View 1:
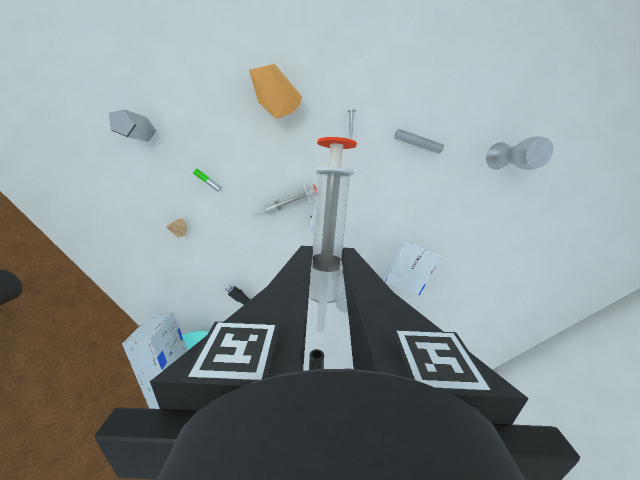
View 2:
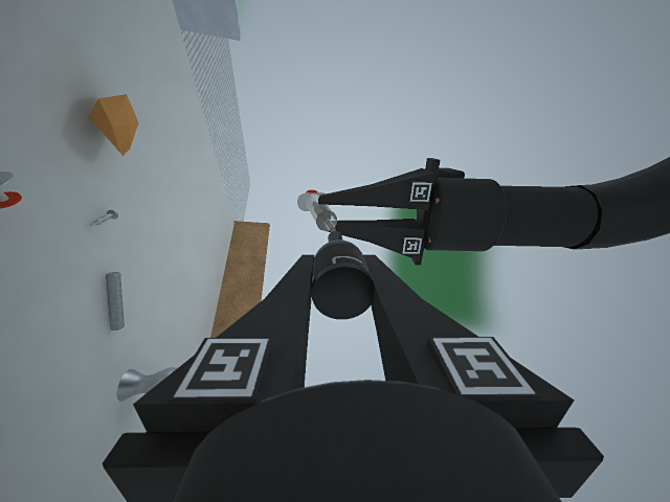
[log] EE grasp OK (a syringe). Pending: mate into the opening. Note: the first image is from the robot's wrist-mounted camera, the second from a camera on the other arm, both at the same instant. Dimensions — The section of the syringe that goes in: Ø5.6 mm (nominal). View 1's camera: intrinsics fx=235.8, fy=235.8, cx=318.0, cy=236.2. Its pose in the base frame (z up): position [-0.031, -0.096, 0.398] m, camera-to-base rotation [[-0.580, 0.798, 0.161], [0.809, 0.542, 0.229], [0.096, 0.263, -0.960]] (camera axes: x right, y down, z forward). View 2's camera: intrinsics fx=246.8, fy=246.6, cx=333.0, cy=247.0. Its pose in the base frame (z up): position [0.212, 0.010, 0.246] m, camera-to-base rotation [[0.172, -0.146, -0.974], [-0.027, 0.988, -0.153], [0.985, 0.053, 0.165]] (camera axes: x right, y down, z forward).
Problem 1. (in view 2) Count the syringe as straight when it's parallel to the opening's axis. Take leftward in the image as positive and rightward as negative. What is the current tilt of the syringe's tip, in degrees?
-10°
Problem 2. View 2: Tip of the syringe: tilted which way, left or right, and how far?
10° to the right
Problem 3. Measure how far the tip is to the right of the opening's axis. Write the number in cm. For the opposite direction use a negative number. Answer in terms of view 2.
-0.1
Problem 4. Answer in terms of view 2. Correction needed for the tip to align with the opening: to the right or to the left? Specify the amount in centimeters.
0.1 cm right
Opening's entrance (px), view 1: [316, 354]
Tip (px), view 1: [320, 330]
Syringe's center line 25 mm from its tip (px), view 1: [323, 292]
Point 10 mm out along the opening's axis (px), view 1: [317, 342]
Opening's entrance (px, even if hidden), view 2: [334, 237]
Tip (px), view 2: [332, 229]
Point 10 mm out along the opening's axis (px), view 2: [334, 232]
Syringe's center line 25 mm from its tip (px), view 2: [326, 220]
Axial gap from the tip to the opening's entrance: 1.8 cm
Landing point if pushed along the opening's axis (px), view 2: [334, 239]
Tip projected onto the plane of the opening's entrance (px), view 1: [318, 353]
